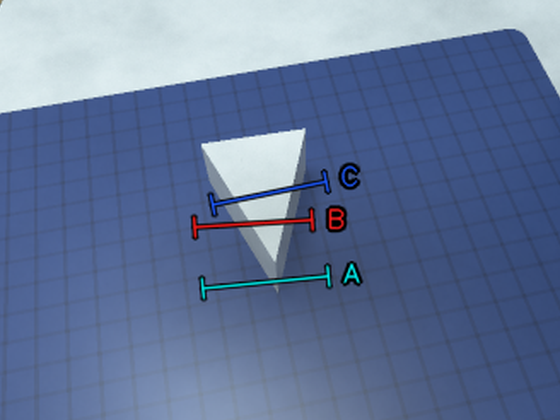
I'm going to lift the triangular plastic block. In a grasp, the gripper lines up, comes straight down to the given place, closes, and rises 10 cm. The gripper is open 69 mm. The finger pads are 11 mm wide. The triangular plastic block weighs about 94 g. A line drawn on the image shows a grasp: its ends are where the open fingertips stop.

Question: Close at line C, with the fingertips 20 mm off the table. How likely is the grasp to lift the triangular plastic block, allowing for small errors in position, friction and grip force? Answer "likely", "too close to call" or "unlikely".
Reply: likely
